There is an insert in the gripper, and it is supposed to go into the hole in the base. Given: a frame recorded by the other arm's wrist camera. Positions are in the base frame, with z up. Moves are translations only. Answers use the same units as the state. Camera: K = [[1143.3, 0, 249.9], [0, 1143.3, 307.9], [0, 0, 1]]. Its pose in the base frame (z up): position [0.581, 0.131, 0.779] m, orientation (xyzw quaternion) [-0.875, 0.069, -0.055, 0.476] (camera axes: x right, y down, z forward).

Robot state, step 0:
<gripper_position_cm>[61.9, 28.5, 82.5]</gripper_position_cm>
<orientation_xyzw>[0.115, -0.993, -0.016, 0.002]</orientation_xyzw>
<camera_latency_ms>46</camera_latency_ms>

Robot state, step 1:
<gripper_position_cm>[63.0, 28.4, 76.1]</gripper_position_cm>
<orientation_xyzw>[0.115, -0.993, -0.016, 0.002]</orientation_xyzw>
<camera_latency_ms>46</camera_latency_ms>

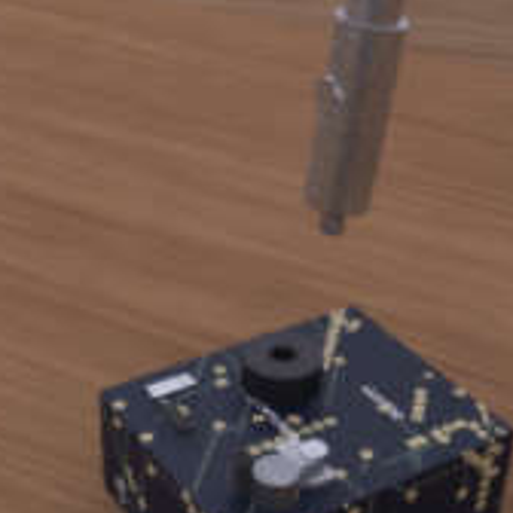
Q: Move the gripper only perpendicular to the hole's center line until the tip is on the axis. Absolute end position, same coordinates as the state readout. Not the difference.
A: [62.3, 28.3, 76.1]

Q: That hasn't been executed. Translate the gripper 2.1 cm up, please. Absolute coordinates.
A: [63.0, 28.4, 78.2]

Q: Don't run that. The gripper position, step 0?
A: [61.9, 28.5, 82.5]
